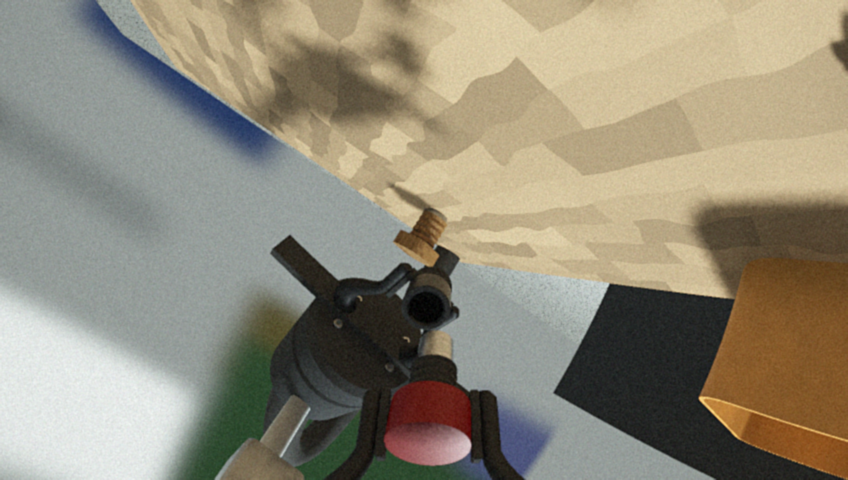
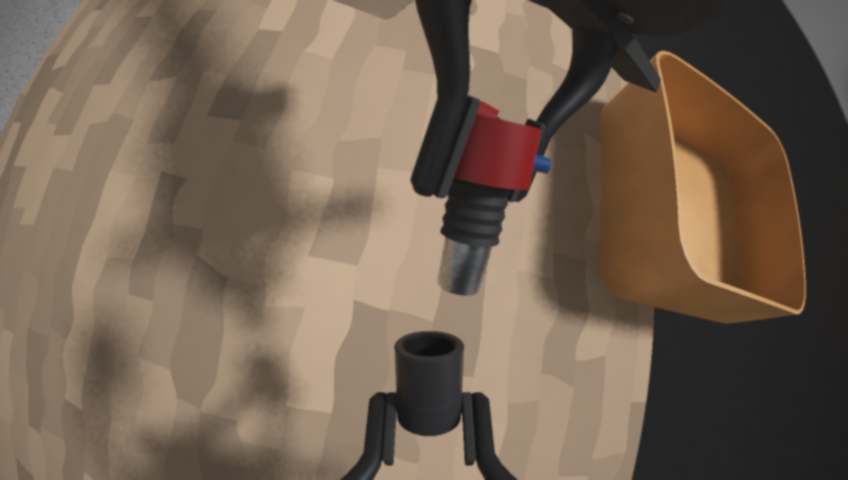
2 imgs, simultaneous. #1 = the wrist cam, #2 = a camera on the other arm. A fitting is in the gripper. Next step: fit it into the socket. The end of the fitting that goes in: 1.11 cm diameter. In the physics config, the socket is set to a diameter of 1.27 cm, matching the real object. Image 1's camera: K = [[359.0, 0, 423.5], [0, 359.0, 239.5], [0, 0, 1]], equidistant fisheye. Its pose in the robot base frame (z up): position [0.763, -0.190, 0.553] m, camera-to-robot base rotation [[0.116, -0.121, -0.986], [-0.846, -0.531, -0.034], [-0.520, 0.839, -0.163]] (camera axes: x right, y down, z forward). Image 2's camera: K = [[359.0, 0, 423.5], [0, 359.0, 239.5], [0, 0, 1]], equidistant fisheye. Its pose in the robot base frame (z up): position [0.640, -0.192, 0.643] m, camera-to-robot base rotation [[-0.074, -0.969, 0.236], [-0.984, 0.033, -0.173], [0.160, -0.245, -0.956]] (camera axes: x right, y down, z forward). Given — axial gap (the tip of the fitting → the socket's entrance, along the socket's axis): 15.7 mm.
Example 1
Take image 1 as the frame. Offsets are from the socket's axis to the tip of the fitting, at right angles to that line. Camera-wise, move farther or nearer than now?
Nearer
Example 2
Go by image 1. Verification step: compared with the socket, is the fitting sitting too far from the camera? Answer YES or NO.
YES
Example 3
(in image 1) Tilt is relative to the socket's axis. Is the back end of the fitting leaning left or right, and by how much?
Right, 3°
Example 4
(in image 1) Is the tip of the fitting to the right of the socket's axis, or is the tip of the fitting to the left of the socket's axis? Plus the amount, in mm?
5.8 mm right
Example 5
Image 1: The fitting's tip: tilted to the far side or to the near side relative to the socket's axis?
Near side
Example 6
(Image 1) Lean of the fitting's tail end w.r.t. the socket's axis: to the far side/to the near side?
Far side
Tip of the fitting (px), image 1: (436, 342)
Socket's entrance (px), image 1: (425, 308)
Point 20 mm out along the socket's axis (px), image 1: (419, 334)
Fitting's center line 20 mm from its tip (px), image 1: (432, 389)
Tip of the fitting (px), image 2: (459, 285)
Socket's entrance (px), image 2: (429, 344)
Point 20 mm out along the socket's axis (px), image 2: (429, 267)
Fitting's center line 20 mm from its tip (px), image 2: (476, 205)
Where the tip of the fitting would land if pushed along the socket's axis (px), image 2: (457, 344)
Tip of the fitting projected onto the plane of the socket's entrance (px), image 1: (439, 321)
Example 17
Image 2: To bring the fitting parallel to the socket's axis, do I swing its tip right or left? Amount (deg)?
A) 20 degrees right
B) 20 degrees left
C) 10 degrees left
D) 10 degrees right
D
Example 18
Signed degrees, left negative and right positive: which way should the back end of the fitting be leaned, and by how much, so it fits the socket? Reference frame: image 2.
-10°
